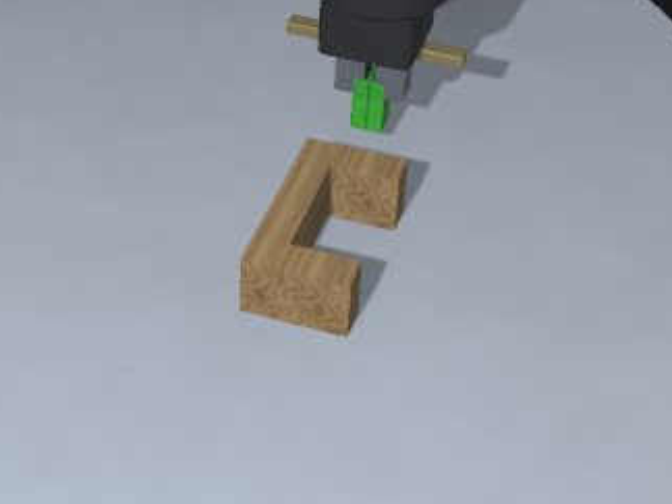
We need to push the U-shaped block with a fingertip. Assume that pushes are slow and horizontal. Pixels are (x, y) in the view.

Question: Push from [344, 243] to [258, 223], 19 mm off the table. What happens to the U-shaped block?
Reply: It slides, and turns clockwise by about 20° (seen from above).
